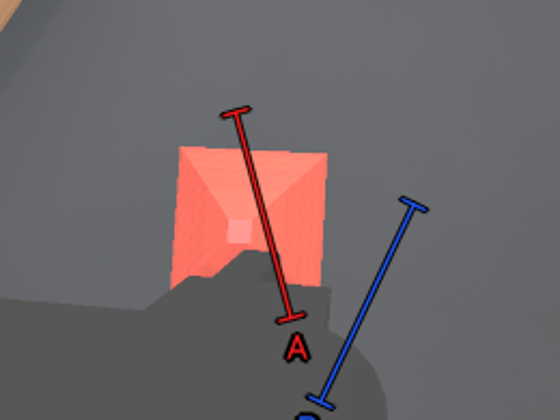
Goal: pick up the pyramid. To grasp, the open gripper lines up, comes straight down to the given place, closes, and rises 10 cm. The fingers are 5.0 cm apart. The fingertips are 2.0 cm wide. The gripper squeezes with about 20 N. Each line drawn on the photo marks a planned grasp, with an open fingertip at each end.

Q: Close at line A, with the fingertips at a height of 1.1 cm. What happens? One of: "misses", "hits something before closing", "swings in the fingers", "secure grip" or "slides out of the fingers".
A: slides out of the fingers
